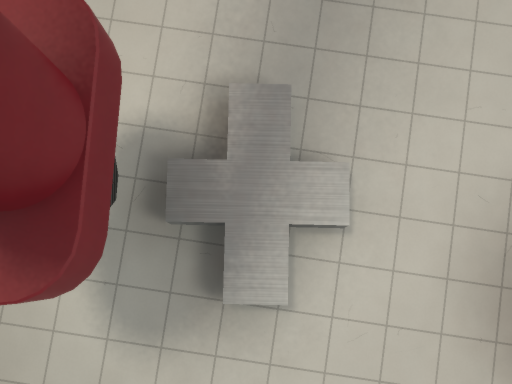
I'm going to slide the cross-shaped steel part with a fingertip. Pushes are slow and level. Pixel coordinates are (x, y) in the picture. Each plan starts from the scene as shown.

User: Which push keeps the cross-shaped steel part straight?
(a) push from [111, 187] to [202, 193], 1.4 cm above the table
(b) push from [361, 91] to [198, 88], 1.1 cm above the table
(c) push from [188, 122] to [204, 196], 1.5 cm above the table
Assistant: (a)

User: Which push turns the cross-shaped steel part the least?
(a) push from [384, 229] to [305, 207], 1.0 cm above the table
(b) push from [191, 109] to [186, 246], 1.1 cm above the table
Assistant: (a)

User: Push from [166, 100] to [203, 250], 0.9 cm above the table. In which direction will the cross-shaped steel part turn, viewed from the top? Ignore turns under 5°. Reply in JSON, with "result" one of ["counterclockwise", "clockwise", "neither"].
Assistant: {"result": "counterclockwise"}

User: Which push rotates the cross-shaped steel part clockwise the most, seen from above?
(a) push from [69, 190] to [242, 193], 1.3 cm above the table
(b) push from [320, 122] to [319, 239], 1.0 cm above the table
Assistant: (b)
